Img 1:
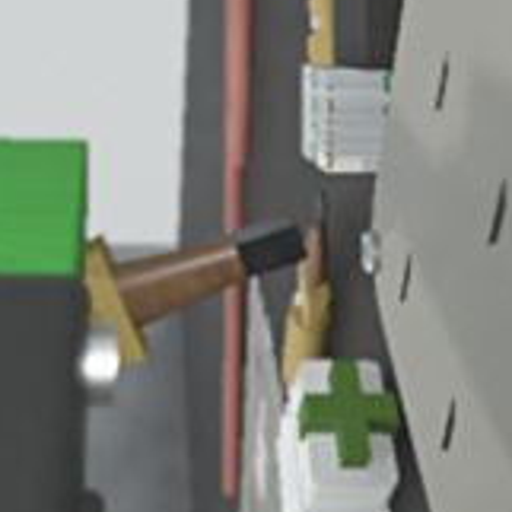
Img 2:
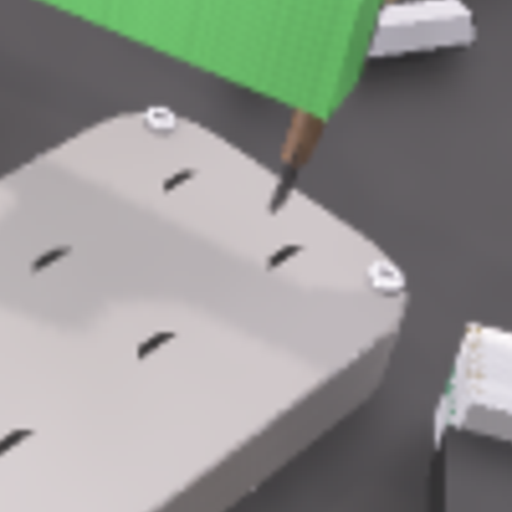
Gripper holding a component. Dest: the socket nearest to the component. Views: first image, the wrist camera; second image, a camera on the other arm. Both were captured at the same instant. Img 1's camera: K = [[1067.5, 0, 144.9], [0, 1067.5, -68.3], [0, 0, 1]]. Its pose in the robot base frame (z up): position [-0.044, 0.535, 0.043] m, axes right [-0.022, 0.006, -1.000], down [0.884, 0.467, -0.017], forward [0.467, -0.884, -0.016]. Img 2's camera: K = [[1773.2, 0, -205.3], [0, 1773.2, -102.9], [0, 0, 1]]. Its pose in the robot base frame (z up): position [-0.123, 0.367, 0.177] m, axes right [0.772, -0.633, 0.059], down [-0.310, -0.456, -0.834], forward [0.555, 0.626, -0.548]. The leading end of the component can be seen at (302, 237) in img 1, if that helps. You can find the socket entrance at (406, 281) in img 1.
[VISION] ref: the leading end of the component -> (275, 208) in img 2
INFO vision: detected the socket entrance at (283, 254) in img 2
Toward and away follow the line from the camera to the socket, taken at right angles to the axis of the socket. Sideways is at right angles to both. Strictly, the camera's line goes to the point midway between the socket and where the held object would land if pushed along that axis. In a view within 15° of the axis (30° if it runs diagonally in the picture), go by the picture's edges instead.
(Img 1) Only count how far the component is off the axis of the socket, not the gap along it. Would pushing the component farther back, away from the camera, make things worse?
No
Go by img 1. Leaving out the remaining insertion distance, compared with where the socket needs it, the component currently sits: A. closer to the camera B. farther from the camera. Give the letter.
A
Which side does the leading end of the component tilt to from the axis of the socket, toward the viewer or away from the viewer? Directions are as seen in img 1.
Toward
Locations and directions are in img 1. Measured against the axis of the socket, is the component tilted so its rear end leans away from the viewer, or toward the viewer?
Away
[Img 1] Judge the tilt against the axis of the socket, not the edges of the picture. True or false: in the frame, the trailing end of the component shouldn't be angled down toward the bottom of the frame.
True
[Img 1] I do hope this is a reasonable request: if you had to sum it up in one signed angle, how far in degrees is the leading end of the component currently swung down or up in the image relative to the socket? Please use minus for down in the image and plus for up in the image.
+18°
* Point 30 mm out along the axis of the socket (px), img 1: (127, 278)
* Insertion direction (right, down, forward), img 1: [1.00, 0.02, 0.02]
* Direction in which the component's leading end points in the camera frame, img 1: [0.94, -0.34, -0.08]
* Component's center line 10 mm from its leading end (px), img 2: (302, 138)
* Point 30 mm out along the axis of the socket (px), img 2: (334, 78)
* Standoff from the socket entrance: 11.7 mm
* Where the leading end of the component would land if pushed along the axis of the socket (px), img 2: (256, 275)
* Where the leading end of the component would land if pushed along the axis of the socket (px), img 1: (413, 238)
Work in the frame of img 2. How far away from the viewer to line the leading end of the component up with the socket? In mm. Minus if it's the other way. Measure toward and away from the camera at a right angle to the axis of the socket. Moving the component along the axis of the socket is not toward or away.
5.4
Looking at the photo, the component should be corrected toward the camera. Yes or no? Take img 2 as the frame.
No
